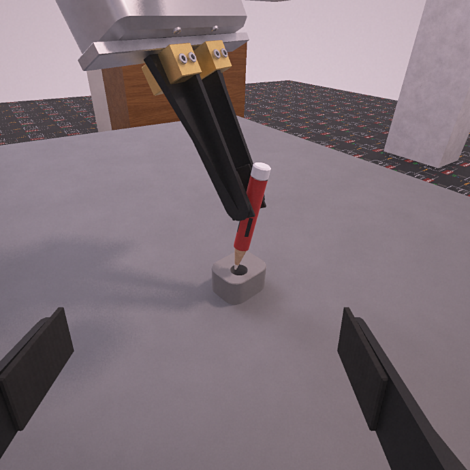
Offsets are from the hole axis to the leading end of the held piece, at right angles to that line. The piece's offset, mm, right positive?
-3 mm
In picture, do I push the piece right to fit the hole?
Yes
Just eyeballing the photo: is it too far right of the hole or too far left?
It's too far left.
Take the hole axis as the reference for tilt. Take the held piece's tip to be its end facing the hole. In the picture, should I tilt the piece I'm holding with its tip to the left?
No
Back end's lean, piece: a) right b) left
a
